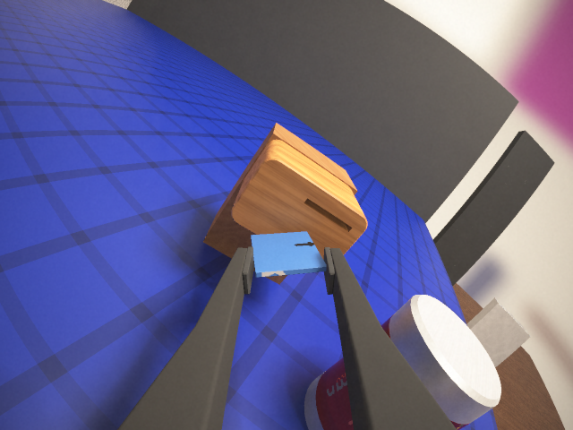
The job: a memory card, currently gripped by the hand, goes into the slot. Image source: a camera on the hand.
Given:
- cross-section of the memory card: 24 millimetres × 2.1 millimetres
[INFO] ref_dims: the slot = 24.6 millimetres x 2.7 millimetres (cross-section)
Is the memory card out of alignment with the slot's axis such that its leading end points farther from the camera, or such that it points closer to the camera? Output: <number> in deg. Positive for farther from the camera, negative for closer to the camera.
+5
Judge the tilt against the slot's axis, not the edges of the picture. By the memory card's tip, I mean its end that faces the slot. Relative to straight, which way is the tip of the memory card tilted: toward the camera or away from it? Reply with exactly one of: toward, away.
away
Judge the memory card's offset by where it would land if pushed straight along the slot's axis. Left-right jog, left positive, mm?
-22 mm
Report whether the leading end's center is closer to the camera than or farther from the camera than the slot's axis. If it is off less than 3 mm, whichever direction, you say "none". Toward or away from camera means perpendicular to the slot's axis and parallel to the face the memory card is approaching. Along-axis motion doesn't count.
Farther
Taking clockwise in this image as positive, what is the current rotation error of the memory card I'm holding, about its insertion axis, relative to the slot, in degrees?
-34°
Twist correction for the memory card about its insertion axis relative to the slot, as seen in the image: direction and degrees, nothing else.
clockwise 34°
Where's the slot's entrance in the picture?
[328, 215]
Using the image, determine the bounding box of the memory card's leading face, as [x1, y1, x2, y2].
[250, 231, 306, 239]
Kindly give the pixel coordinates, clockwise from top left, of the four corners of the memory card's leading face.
[250, 234], [306, 231], [306, 235], [251, 239]
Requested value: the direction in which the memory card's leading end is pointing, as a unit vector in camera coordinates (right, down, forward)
[-0.15, -0.32, 0.93]
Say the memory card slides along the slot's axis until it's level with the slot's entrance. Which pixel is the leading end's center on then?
[279, 231]
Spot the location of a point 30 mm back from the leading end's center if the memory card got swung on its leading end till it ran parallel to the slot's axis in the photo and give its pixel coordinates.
[276, 278]
